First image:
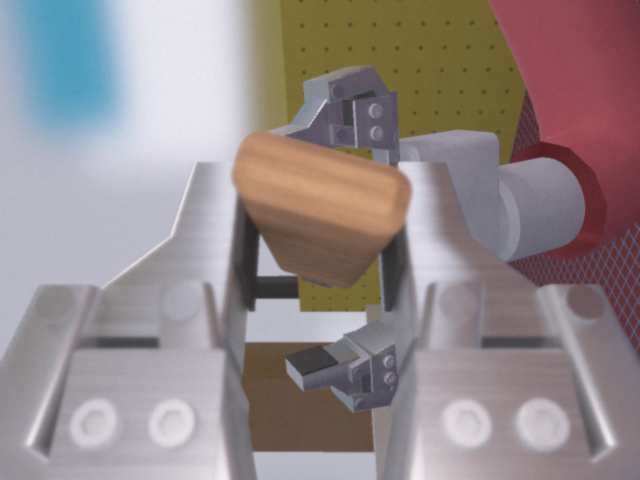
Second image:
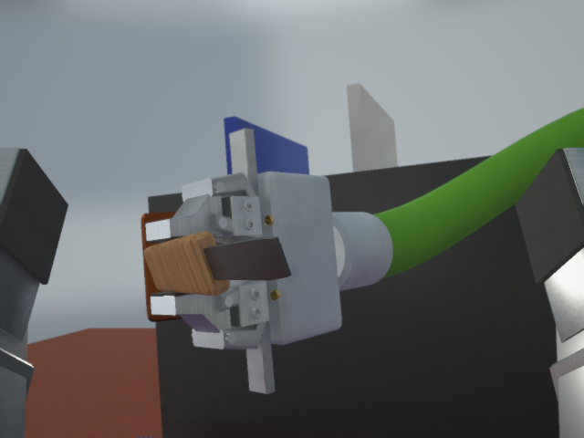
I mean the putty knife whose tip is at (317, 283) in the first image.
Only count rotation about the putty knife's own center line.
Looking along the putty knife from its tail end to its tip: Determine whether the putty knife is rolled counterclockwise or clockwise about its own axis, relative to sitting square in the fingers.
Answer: clockwise
